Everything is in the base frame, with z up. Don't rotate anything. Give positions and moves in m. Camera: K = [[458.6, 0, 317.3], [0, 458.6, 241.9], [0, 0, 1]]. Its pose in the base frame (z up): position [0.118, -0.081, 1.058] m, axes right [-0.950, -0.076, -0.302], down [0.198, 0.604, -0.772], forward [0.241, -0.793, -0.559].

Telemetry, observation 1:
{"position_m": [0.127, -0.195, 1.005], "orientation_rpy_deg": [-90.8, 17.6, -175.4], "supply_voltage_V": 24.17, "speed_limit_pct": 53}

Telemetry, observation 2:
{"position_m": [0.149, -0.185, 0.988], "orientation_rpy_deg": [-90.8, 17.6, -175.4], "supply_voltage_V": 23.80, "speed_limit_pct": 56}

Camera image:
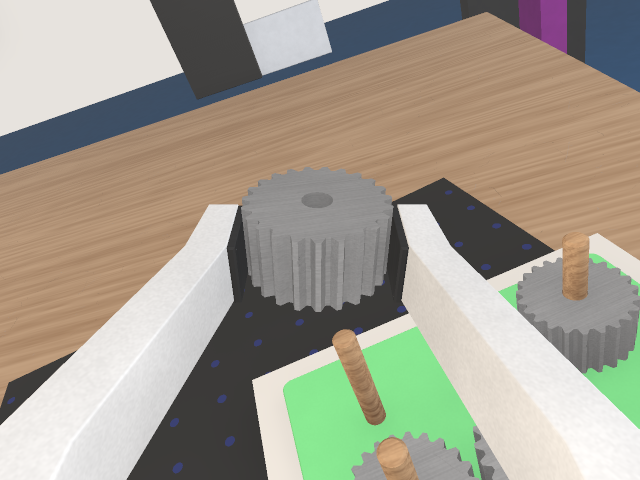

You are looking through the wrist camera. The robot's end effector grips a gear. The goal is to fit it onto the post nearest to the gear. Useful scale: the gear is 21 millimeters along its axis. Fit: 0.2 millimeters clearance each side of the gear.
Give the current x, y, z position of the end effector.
[0.149, -0.185, 0.988]
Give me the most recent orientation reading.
[-90.8, 17.6, -175.4]
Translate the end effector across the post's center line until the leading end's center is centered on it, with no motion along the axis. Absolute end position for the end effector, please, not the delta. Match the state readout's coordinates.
[0.150, -0.185, 0.988]
